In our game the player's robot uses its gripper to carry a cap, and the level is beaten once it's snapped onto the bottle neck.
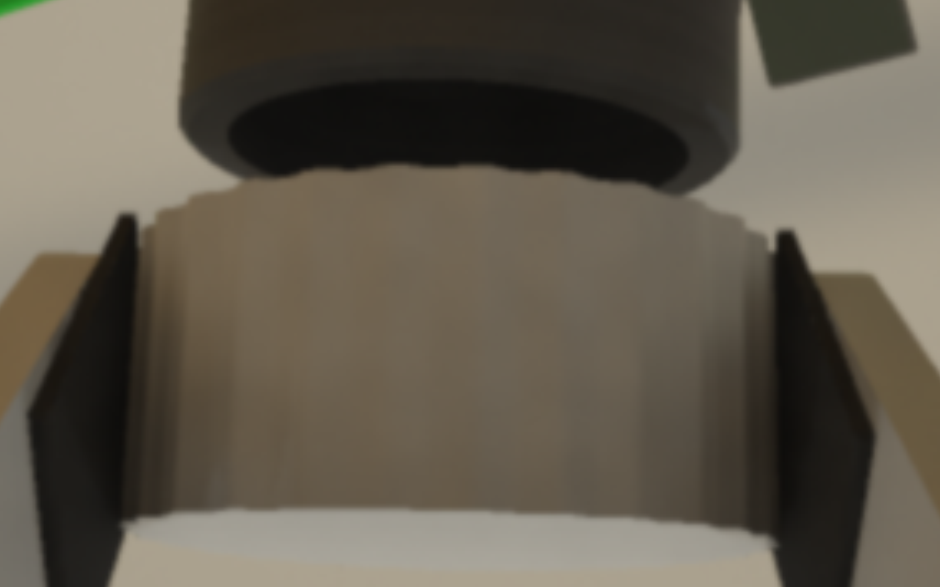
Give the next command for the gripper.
Move the cap 2.7 mm to the near side. Then guide it straight on.
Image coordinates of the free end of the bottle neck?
(457,154)
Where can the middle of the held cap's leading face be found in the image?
(455,261)
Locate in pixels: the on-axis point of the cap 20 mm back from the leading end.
(449,509)
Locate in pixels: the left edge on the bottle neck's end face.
(190,141)
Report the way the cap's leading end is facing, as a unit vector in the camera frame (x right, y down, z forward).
[0.03, -0.95, 0.32]
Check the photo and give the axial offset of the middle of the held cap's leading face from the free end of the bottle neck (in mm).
8.2 mm
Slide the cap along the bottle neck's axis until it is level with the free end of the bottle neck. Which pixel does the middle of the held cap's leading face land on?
(460,163)
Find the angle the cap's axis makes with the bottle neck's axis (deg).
2°
